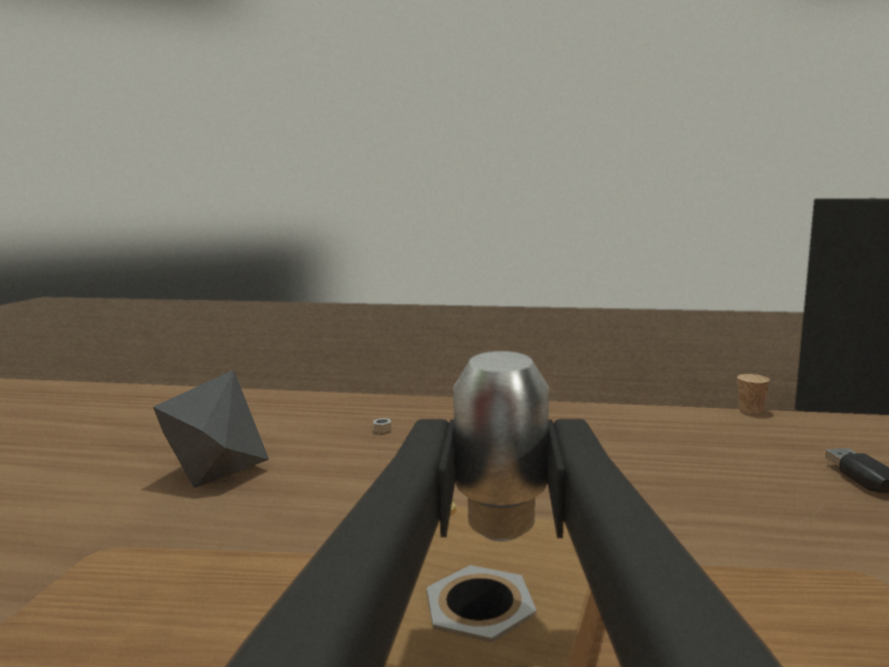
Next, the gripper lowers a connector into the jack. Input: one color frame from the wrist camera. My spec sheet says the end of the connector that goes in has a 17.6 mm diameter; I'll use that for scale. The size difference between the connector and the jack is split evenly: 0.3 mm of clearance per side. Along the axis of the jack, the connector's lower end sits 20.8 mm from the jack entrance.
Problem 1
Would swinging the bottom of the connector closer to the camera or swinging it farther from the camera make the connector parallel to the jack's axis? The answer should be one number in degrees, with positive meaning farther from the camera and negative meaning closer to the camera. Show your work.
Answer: If it were straight, the connector would be seen about 60° from end-on
It's seen about 56° from end-on
Its top leans 60 - 56 = 4° closer to the camera, so its bottom points farther from the camera
=> -4

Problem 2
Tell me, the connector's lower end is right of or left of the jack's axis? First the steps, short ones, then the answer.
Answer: Bottom at [501, 527], jack at [479, 598]
Gap along the axis ≈ 20.8 mm
Pushed straight in, it lands at [501, 598]
Its miss has a component of 21.7 px right
Scale that way ≈ 3.71 px/mm
Offset = 21.7 / 3.71 = 5.8 mm
=> Right
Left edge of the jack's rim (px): [446, 598]
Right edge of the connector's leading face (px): [524, 527]
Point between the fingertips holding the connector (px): [501, 448]
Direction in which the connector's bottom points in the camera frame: [0.01, 0.97, 0.26]
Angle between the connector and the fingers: 85°
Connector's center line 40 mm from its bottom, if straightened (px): [501, 381]
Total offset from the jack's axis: 5.9 mm
